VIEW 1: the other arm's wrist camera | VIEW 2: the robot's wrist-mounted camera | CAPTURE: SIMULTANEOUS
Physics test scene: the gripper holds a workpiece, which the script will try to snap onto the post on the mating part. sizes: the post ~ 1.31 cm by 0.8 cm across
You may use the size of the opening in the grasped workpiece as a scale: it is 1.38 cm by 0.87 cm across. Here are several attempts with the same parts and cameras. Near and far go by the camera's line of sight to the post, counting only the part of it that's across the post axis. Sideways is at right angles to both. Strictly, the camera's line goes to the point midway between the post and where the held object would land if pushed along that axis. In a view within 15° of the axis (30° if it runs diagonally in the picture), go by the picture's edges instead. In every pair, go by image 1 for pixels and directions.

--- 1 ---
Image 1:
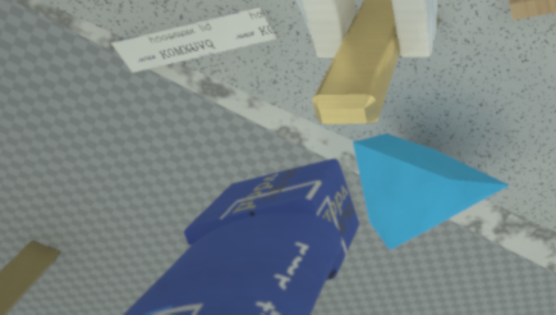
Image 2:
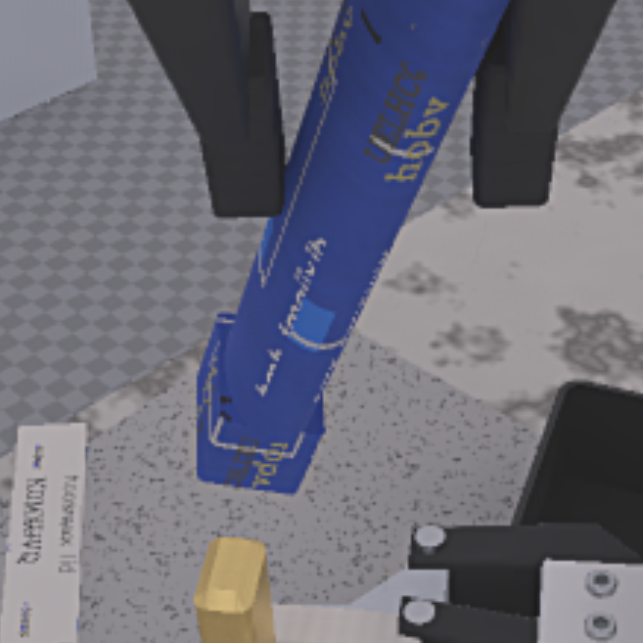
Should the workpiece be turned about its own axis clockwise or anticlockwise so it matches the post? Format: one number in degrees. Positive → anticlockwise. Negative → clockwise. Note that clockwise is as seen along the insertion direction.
-13
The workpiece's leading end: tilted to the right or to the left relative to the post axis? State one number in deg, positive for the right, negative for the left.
8
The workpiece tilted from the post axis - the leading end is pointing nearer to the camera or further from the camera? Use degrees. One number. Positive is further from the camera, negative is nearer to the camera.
19
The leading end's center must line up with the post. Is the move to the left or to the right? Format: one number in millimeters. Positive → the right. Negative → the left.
1
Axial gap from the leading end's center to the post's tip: 25 mm

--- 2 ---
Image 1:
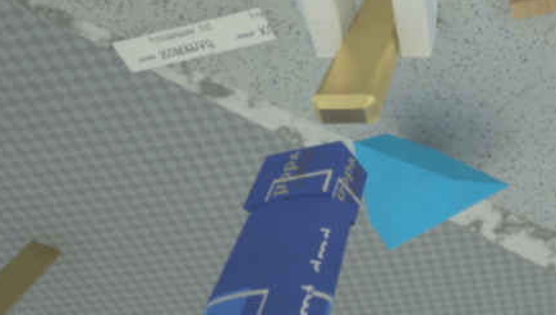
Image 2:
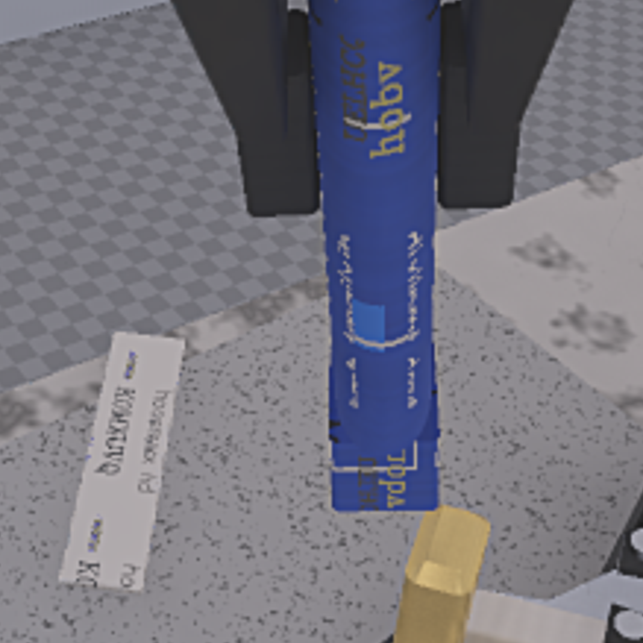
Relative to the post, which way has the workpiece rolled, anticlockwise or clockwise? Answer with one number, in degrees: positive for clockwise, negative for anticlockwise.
-16
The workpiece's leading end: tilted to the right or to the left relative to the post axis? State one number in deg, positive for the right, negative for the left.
-3
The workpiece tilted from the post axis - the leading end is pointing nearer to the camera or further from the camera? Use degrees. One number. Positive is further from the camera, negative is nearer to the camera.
-6
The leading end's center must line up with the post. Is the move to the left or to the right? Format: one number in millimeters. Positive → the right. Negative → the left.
1
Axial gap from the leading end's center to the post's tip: 4 mm
